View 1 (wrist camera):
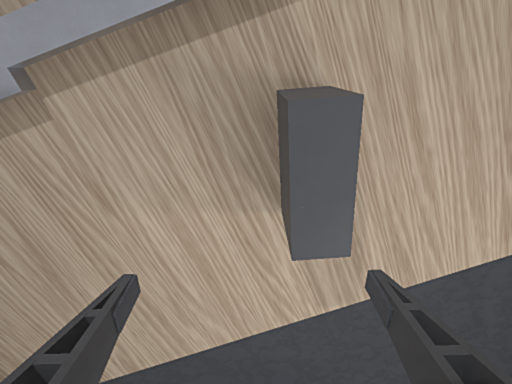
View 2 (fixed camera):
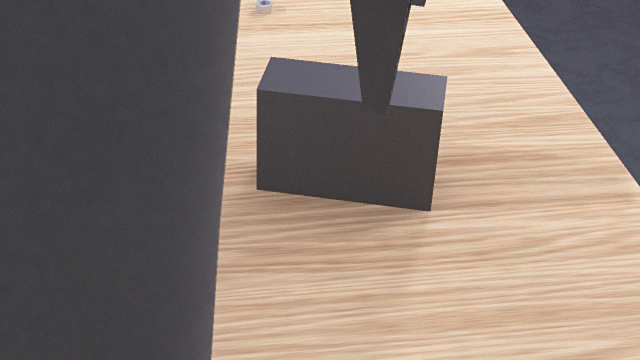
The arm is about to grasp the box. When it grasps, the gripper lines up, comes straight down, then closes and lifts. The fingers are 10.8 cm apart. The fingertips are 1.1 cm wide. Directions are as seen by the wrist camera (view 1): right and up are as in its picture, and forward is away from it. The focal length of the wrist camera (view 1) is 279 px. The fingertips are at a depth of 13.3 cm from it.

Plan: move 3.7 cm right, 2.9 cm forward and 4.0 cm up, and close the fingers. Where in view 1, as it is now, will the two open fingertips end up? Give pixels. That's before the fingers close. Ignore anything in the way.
[224, 196] and [410, 193]

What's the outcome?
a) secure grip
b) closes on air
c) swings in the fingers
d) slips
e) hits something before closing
b

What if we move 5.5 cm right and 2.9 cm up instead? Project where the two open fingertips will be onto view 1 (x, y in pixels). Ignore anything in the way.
[254, 221] and [480, 218]

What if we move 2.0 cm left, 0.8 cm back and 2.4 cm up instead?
[86, 233] and [328, 230]

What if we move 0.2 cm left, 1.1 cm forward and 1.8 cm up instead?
[144, 241] and [354, 237]

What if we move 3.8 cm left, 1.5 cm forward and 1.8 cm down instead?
[78, 307] and [283, 303]

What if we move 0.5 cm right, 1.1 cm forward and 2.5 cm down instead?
[158, 323] and [367, 319]

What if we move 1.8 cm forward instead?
[153, 272] and [353, 268]

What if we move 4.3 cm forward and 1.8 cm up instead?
[168, 232] and [339, 229]
